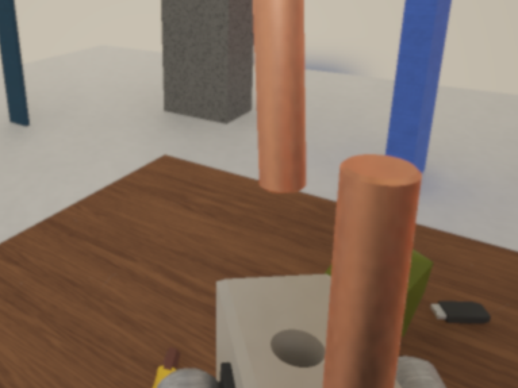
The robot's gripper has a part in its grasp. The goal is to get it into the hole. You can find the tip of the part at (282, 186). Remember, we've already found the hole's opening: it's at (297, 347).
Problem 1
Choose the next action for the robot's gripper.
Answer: Tilt the part's tail end 4° right and 3° toward the camera, pivoting on its tip. Move the part 3.1 mm right and 6.7 mm toward the camera. Then slide it straight in.
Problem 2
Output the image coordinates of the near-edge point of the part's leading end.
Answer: (281, 194)
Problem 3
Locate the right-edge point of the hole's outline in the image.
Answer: (325, 352)
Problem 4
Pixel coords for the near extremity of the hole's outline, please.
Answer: (297, 367)
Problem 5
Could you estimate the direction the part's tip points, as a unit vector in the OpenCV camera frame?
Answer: [0.08, 0.97, 0.22]
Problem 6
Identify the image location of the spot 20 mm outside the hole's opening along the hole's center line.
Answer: (305, 219)
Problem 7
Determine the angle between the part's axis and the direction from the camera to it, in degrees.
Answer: 69°
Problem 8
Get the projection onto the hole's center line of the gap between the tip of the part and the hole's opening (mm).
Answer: 21.4 mm
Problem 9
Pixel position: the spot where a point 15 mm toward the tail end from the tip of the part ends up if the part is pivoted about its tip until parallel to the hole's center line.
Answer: (287, 82)
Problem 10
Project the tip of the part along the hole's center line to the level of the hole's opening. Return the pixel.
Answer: (277, 313)
